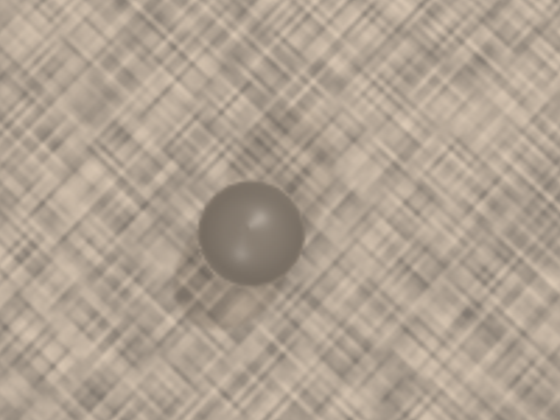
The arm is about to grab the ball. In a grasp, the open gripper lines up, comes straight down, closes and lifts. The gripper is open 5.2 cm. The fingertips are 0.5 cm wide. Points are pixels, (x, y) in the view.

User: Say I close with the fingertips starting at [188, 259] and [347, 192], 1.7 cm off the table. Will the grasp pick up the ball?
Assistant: Yes
